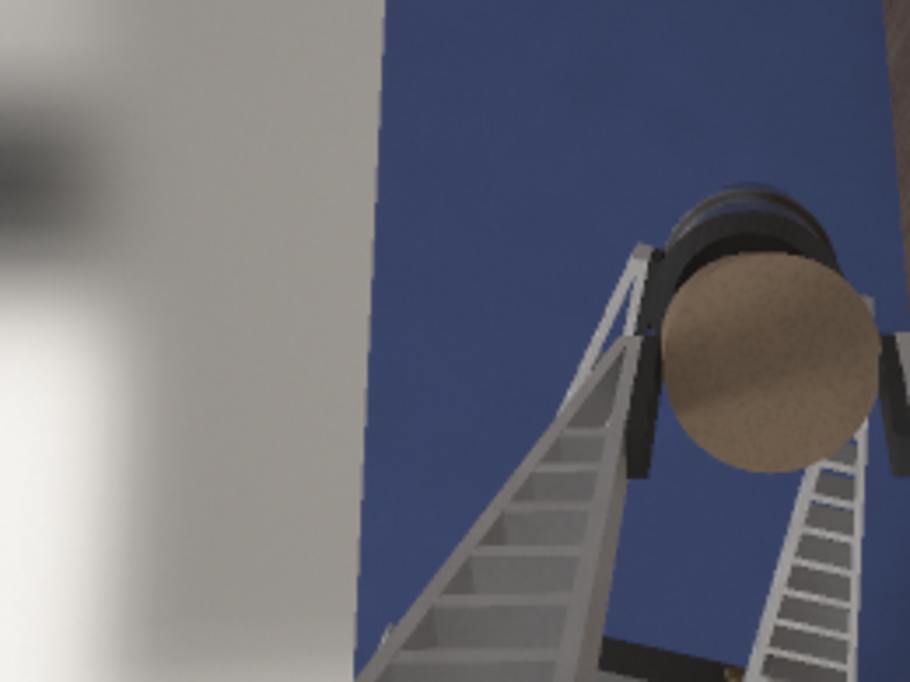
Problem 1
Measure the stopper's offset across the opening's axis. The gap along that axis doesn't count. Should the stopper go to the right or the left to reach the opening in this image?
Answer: The right
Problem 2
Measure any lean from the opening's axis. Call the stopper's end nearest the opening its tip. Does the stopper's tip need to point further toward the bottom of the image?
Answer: No
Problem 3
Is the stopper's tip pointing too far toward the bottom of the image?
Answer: Yes
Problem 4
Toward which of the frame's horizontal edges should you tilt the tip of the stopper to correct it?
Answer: Toward the top edge
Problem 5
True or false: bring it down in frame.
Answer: False
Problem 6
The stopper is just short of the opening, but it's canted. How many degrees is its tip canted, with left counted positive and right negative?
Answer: +6°
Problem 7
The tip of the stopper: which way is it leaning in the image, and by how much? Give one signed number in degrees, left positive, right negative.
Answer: 6°
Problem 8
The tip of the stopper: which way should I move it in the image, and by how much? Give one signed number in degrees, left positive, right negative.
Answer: -6°
